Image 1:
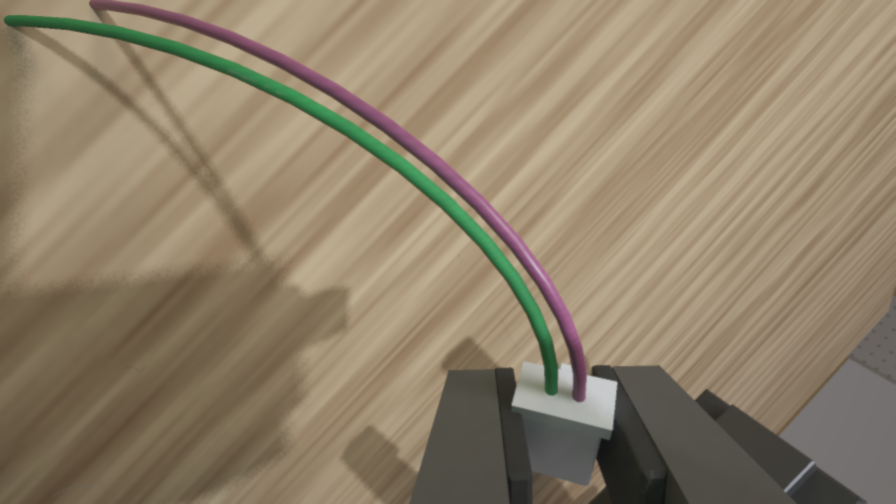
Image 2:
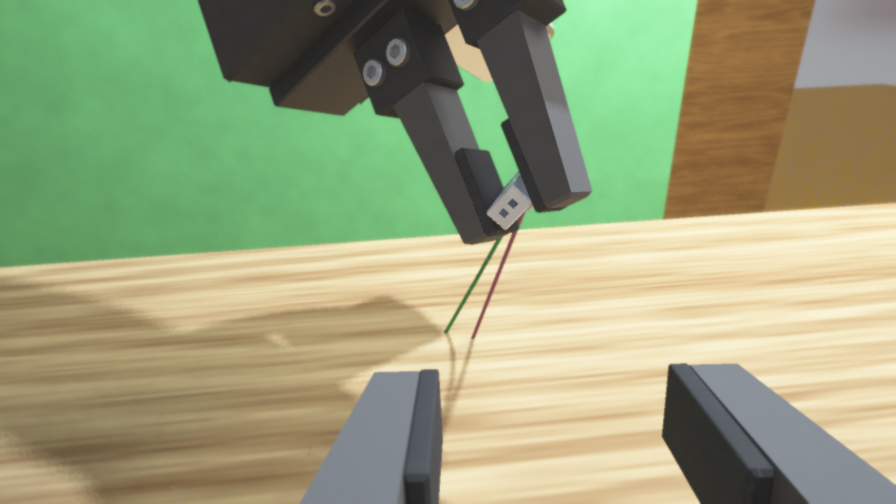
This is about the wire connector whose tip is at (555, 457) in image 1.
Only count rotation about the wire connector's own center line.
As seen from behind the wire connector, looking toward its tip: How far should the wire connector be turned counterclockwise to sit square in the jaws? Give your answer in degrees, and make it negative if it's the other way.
18

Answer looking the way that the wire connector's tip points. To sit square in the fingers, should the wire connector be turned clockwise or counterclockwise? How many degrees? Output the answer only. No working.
Counterclockwise, 18 degrees
